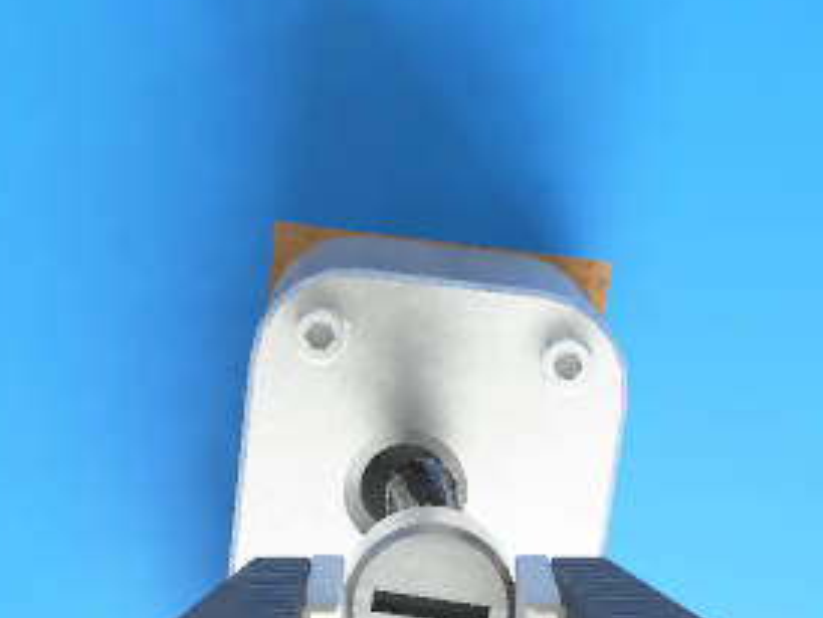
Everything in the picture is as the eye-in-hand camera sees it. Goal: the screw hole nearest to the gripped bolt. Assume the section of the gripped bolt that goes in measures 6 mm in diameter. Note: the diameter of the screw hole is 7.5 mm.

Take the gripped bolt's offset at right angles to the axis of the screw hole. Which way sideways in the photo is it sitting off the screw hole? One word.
right
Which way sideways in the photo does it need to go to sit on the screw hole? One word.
left
